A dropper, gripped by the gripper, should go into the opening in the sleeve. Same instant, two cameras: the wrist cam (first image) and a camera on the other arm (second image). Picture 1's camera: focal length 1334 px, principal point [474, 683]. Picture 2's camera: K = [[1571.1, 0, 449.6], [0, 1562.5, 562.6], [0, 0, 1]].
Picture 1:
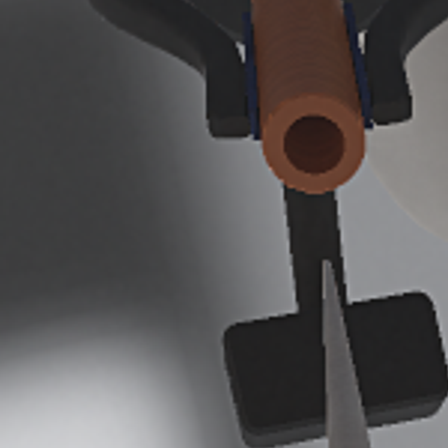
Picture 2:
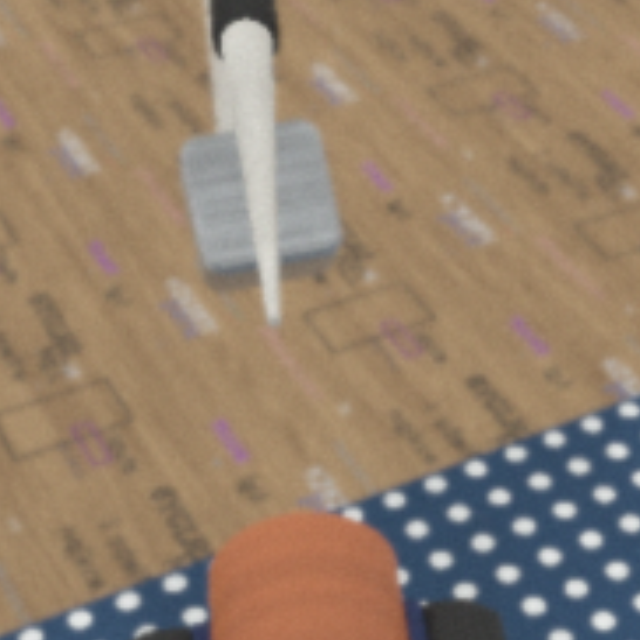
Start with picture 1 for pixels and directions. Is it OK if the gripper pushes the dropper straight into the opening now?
Yes. It's lined up and straight, so guide it straight in.
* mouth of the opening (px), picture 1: [314, 145]
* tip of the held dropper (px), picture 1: [326, 264]
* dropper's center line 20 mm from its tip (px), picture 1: [337, 348]
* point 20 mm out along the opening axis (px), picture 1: [322, 212]
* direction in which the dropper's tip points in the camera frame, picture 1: [-0.14, -0.74, 0.65]
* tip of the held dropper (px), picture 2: [274, 321]
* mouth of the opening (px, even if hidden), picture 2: [303, 573]
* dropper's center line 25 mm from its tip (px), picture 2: [259, 176]
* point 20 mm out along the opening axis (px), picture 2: [287, 414]
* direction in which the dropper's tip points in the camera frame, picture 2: [0.14, 0.74, -0.66]
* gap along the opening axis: 33.4 mm
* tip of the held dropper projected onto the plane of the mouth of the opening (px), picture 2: [299, 572]
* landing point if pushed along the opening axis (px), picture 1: [312, 146]
